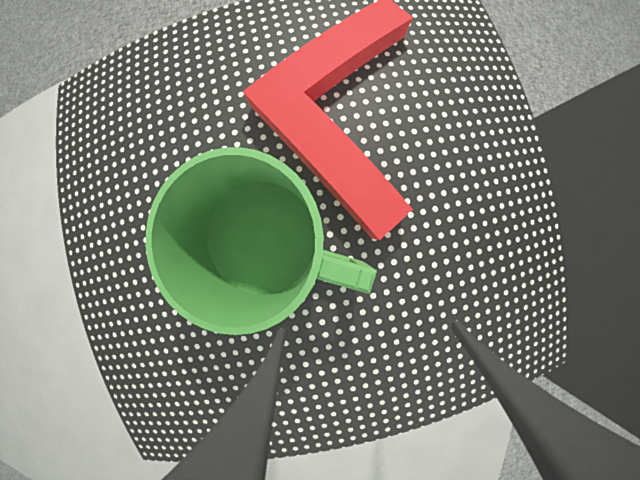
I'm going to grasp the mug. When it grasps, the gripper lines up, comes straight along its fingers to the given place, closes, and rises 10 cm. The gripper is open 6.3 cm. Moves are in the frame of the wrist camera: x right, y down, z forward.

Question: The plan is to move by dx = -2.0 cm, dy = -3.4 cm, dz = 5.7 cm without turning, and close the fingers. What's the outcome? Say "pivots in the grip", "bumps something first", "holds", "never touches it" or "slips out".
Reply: holds
